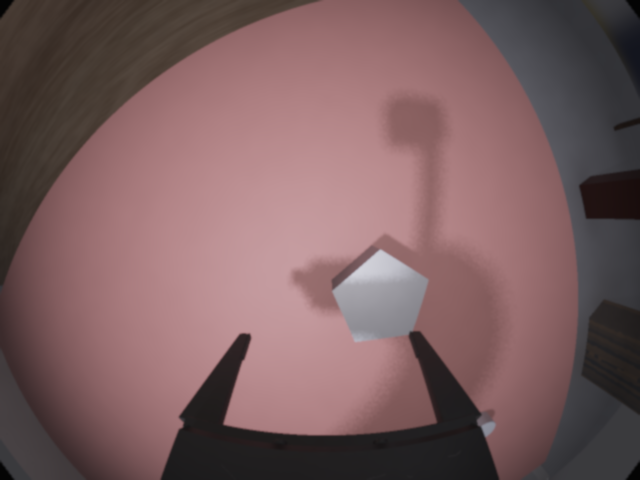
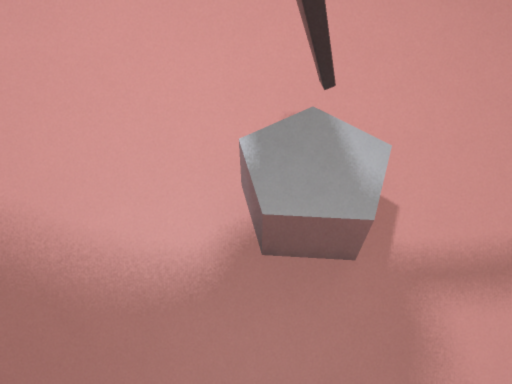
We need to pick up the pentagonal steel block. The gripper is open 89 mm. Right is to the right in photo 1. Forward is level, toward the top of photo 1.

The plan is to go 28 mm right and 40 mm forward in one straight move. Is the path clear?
Yes.
